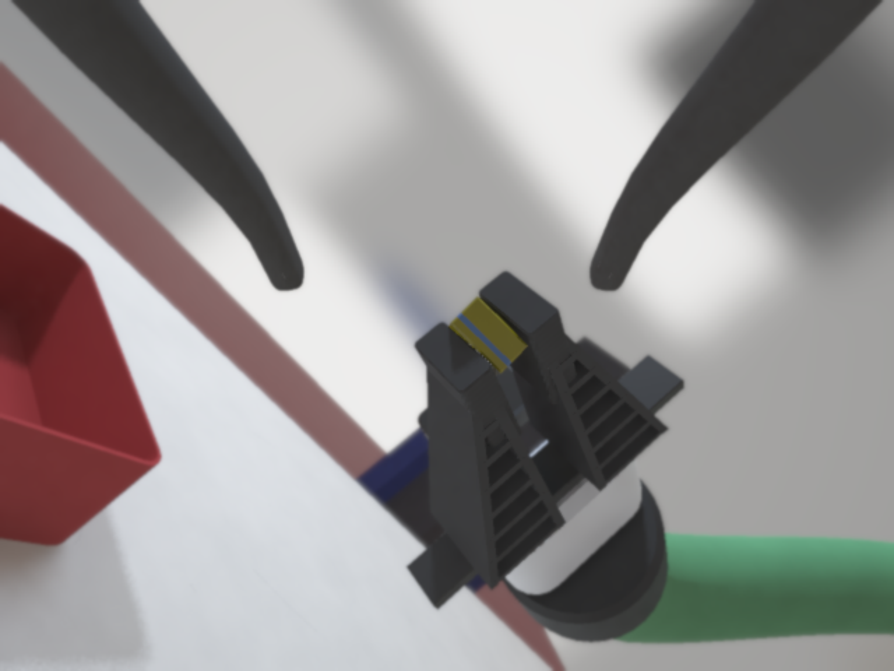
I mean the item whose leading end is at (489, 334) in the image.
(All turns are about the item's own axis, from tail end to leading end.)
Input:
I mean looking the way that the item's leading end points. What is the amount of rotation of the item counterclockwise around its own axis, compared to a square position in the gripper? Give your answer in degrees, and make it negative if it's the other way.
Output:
-6
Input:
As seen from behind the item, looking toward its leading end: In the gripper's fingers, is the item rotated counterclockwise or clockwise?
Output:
Clockwise
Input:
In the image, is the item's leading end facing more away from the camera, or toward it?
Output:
Toward
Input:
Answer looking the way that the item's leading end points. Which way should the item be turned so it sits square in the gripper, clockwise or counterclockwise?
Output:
Counterclockwise
